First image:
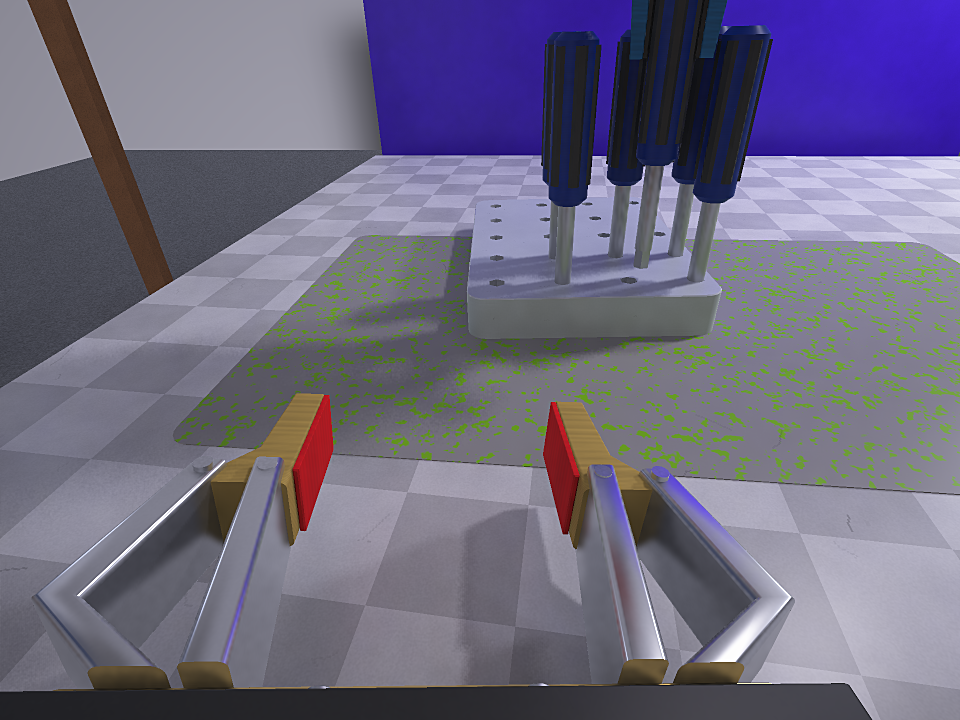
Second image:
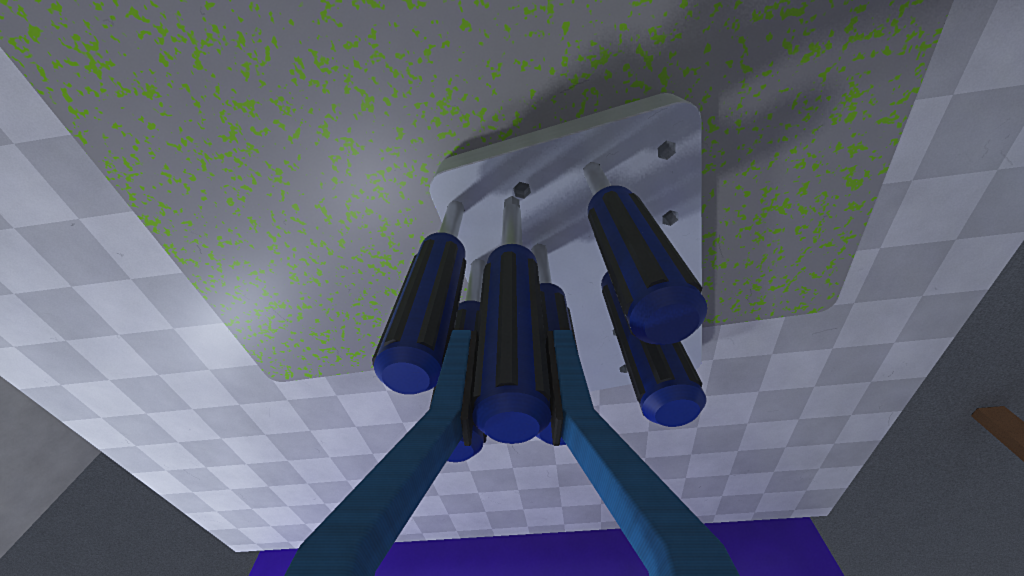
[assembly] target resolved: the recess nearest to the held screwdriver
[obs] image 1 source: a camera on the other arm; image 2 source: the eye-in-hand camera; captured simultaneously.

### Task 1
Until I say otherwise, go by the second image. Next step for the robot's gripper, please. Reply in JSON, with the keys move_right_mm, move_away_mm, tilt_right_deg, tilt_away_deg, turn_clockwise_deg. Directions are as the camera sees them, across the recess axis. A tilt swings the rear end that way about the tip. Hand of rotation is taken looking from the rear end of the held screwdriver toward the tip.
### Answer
{"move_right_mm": 5.3, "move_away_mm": -4.0, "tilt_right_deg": 0, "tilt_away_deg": -2, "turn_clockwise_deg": -16}
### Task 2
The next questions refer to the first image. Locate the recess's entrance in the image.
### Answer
(628, 280)
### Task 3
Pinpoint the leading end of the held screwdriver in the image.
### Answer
(640, 266)
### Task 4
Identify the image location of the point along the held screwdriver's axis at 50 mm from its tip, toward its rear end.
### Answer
(654, 169)
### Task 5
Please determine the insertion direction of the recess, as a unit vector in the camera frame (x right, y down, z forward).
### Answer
[0.03, 0.84, 0.54]
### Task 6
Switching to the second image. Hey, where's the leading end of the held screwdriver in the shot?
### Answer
(511, 203)
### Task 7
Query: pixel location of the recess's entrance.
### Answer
(522, 190)
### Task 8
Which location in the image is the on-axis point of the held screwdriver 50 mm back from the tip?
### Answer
(511, 257)
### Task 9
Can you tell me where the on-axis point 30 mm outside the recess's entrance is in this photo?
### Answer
(523, 215)
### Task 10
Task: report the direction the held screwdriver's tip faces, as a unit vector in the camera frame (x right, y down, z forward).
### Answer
[0.00, -0.60, 0.80]
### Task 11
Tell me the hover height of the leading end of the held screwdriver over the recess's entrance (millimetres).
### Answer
6.8 mm
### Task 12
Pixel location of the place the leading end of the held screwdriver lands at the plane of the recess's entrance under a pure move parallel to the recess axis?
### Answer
(511, 198)
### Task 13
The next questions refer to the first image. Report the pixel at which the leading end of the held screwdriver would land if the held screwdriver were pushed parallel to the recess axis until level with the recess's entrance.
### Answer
(638, 278)
